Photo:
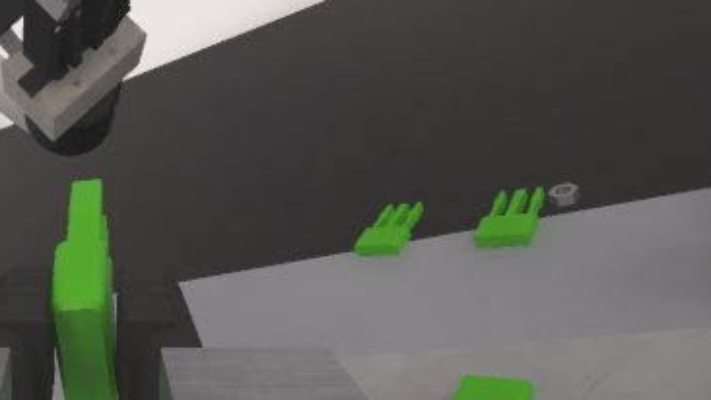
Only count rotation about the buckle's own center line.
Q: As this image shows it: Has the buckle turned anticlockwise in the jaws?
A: Yes
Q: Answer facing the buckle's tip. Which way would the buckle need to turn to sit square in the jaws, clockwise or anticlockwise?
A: Anticlockwise
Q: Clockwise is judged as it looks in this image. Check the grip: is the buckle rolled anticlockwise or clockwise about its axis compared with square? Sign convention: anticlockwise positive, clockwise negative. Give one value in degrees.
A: +7
